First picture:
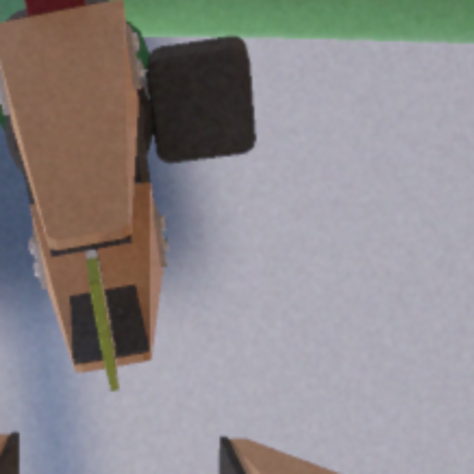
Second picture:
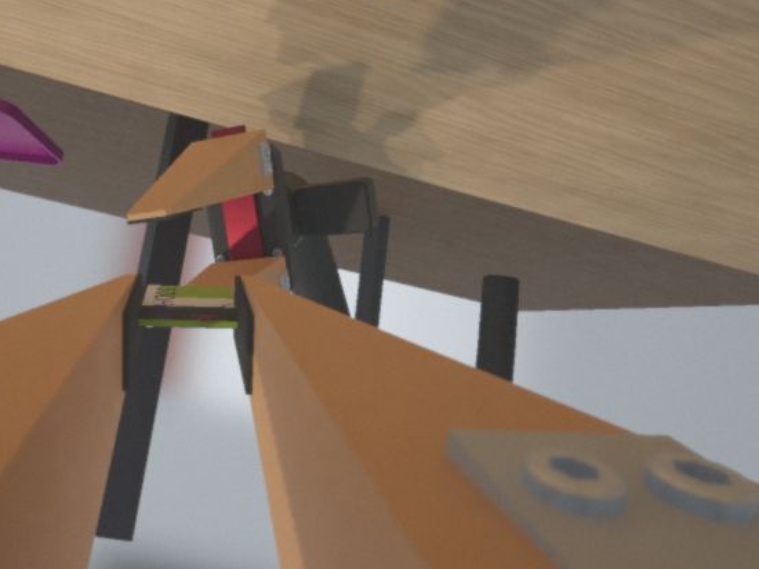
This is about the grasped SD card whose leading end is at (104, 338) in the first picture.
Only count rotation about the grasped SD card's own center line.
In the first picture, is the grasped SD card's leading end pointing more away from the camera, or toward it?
Toward
